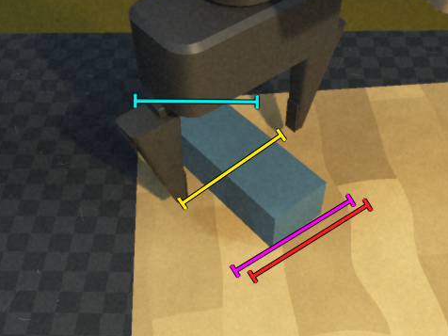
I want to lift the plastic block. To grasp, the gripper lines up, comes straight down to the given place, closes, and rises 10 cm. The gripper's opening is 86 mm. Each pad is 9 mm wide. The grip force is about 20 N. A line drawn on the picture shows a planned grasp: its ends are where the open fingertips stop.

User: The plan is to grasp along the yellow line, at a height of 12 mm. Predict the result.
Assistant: It's held firmly, and lifts cleanly.
